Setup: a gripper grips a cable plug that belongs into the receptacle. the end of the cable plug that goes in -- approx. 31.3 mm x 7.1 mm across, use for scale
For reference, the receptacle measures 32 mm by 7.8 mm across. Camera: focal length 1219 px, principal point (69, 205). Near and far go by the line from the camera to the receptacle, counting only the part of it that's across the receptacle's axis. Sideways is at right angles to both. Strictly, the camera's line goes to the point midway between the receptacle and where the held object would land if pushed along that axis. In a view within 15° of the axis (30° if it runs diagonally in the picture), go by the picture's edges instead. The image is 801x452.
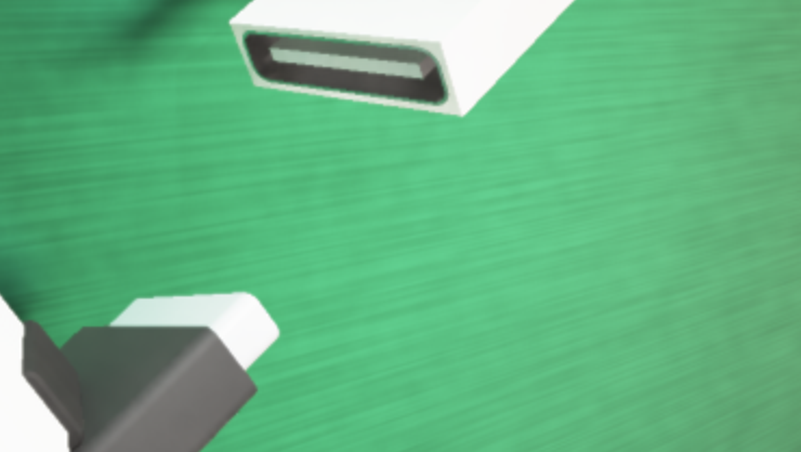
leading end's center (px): (202, 315)
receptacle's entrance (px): (338, 65)
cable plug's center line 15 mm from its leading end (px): (124, 392)
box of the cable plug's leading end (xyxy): [137, 292, 279, 336]
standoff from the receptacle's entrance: 32.9 mm
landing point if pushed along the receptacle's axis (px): (350, 165)
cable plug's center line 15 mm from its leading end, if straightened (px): (126, 392)

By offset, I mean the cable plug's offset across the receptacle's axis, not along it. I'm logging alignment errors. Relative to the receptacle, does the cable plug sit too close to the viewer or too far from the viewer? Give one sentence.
It sits too far from the viewer.

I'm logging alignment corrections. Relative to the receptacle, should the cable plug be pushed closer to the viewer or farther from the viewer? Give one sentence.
It should be pushed closer to the viewer.

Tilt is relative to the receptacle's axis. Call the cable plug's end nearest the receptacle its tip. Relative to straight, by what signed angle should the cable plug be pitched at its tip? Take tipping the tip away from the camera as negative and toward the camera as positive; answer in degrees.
-1.7°

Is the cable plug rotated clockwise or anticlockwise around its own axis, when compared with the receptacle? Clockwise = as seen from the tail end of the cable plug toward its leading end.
anticlockwise

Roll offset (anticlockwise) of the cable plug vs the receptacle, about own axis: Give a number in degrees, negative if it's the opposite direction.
+21.5
